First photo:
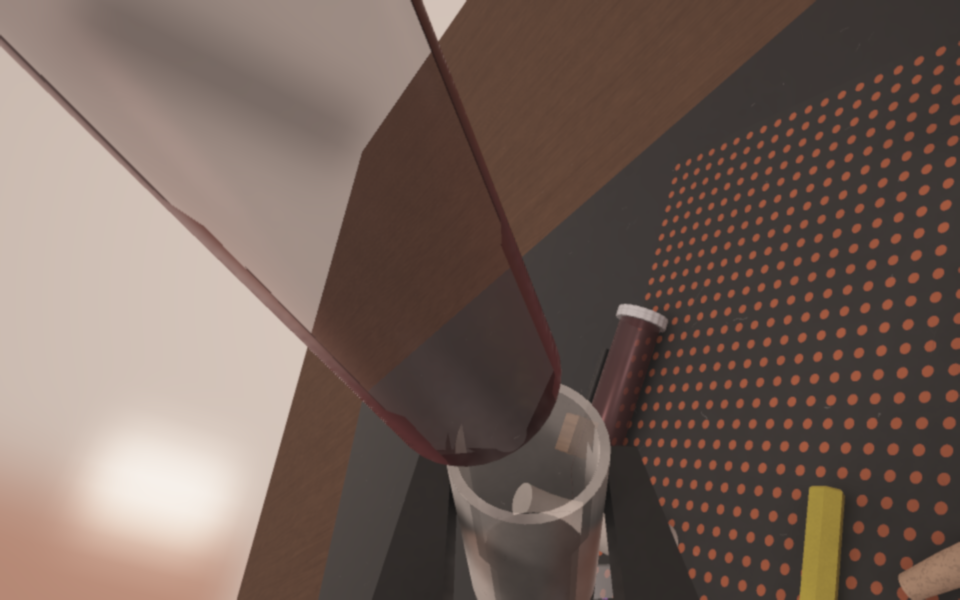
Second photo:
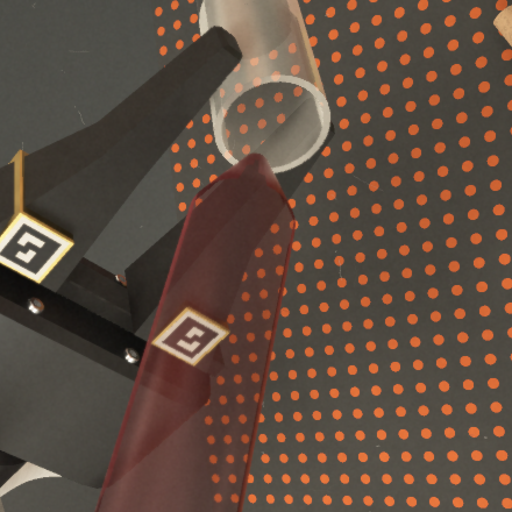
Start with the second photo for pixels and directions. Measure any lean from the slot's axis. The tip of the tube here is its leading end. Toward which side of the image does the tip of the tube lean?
Right
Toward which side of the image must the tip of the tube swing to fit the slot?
Left
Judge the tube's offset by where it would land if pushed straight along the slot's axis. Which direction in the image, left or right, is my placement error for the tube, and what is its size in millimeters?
Left, 5.4 mm
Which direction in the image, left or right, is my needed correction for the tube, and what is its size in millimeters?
Right, 5.4 mm
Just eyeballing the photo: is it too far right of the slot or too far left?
It's too far left.
